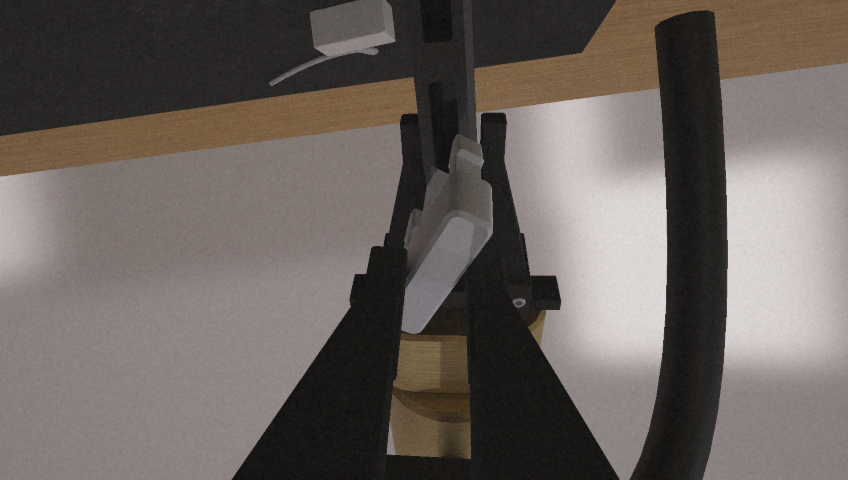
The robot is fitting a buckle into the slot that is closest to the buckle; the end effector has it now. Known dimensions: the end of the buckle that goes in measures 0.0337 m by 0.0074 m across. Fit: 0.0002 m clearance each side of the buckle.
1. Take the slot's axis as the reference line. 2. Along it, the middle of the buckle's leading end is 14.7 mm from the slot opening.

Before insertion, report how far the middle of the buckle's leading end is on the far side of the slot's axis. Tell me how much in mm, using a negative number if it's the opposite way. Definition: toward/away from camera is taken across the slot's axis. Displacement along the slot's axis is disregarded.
+6.3

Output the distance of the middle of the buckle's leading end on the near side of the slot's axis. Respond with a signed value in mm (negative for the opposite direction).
-6.3

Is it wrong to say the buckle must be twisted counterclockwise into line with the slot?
No

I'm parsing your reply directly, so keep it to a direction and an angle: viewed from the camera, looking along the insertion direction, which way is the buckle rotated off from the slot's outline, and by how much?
clockwise 31°

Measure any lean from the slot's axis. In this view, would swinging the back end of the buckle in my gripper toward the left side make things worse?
Yes

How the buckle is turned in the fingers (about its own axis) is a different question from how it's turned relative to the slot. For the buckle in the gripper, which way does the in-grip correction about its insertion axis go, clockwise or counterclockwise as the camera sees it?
counterclockwise

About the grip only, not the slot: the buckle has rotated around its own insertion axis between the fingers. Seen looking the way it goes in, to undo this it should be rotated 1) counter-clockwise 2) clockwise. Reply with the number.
1
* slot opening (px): (446, 138)
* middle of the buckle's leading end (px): (443, 182)
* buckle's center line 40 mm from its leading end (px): (433, 277)
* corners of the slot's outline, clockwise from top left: (427, 83), (455, 80), (462, 186), (437, 188)
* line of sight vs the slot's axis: 27°
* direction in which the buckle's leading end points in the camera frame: [0.09, -0.61, 0.79]
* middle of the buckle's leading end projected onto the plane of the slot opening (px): (445, 157)
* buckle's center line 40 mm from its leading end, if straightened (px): (438, 277)
